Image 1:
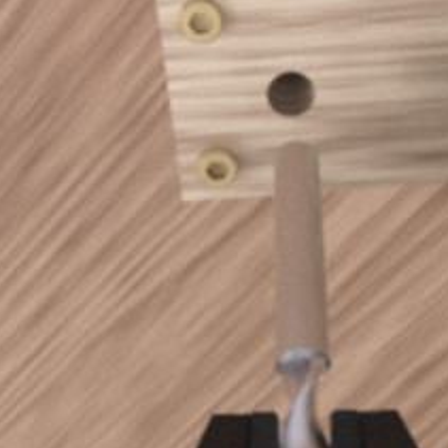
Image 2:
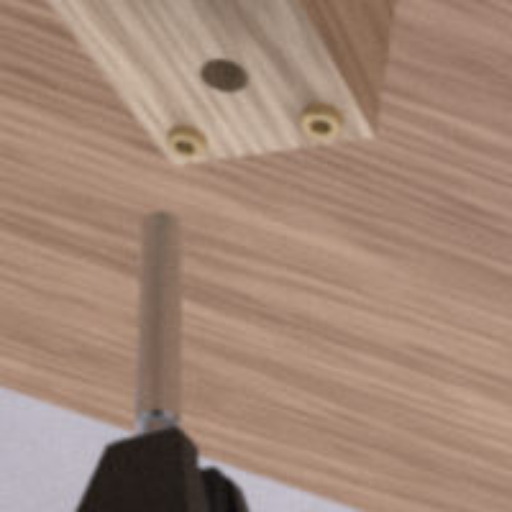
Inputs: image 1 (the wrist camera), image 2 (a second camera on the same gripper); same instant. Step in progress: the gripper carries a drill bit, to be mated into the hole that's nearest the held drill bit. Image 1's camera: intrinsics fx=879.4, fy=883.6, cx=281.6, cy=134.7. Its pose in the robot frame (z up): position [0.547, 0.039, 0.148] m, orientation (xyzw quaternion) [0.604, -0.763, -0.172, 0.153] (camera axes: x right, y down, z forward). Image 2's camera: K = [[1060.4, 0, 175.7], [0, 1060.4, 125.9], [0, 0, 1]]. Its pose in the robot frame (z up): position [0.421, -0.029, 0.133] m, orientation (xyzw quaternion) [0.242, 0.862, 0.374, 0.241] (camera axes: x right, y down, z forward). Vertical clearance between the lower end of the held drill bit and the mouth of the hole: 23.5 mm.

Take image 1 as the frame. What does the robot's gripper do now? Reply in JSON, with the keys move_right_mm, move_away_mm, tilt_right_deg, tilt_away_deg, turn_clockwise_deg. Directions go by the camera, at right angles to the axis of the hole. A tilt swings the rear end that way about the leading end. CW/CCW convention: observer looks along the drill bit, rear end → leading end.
{"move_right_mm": 0.0, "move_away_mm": 3.3, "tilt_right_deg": 2, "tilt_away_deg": -14, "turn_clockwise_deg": 0}
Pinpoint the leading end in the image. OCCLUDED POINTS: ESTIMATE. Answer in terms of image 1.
(296, 155)
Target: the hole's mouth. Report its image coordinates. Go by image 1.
(291, 94)
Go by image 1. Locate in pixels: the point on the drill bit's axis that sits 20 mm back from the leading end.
(301, 302)
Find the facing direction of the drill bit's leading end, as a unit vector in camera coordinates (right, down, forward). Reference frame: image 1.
[-0.01, -0.66, 0.75]
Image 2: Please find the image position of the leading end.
(161, 221)
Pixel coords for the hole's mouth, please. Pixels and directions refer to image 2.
(224, 76)
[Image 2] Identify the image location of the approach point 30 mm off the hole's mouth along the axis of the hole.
(171, 263)
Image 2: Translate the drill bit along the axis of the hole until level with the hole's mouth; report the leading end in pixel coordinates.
(203, 80)
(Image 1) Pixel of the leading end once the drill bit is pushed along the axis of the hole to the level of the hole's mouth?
(289, 72)
